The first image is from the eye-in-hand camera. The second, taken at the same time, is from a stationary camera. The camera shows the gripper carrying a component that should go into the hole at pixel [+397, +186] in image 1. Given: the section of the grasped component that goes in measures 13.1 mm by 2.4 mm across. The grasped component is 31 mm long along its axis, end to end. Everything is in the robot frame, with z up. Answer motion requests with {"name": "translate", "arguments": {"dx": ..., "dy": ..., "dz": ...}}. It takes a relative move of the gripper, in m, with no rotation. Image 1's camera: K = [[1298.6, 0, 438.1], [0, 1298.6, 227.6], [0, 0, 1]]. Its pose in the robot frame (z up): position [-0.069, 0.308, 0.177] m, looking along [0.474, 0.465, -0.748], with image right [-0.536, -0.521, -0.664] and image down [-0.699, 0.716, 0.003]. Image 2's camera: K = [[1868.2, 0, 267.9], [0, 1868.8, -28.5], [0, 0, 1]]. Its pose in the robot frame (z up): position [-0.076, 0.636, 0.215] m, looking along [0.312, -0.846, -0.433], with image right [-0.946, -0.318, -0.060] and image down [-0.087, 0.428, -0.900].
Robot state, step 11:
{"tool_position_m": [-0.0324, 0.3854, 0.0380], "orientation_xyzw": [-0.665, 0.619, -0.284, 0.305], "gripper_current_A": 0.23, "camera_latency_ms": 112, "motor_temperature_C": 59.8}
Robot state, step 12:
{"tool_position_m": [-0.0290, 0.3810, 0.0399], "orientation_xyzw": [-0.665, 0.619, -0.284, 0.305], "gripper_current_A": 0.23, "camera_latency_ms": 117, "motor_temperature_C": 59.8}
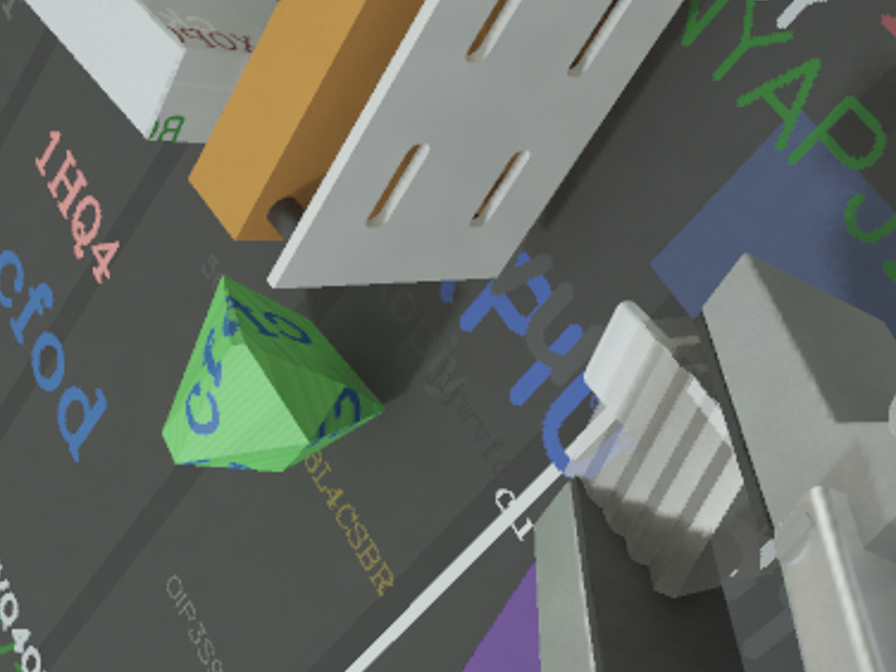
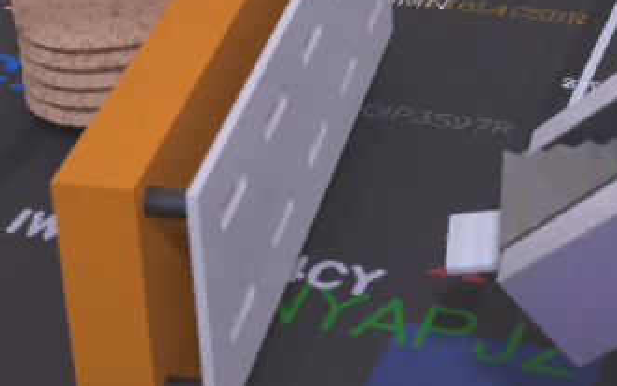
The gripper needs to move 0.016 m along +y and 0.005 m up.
{"name": "translate", "arguments": {"dx": 0.0000, "dy": 0.0160, "dz": 0.0050}}
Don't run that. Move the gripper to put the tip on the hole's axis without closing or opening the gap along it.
{"name": "translate", "arguments": {"dx": -0.0003, "dy": 0.0037, "dz": 0.0077}}
